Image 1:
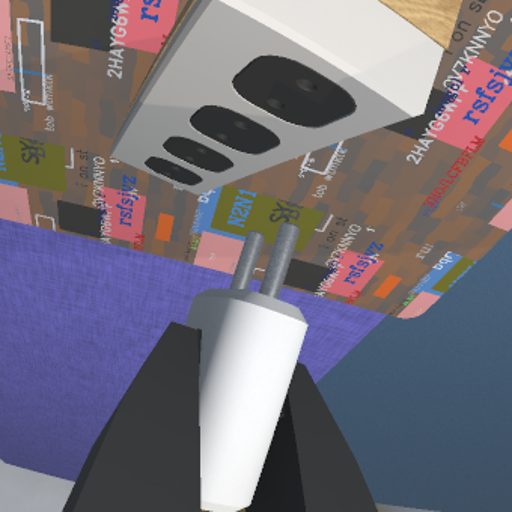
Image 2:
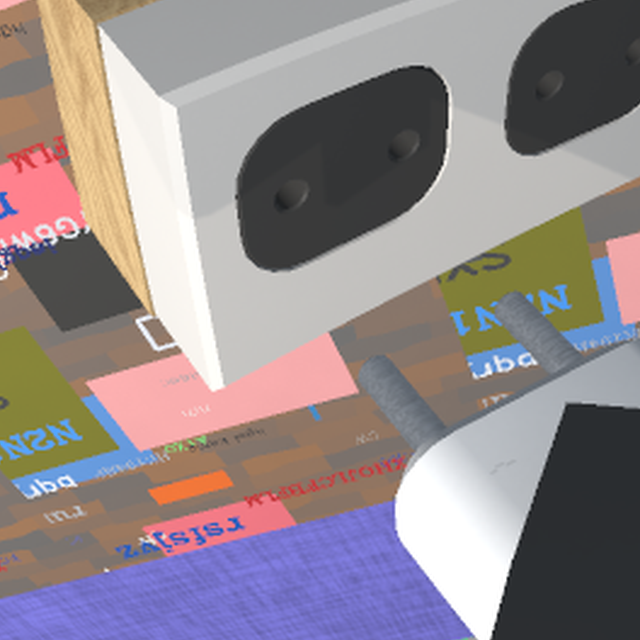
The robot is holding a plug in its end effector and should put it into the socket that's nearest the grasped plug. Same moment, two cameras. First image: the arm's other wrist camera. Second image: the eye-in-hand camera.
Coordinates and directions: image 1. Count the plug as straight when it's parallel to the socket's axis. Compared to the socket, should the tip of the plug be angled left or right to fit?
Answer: Right.
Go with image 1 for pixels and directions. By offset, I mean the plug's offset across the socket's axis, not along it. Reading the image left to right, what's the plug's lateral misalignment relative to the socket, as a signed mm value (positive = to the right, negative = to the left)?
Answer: +8.3 mm
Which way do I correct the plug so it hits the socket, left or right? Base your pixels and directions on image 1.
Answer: left
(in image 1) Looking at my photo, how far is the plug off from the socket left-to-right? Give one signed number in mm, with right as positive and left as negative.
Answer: +8.3 mm
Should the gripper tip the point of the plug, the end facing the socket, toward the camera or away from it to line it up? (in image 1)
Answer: Toward the camera
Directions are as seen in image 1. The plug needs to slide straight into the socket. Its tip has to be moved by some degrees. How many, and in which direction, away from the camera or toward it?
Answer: 2 degrees, toward the camera.
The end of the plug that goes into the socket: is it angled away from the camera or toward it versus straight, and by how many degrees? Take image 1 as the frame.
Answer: Away from the camera, 2°
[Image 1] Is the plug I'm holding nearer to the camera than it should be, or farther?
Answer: It's nearer than it should be.
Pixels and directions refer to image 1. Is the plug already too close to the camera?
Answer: Yes
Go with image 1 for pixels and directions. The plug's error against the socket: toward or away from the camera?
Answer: Toward
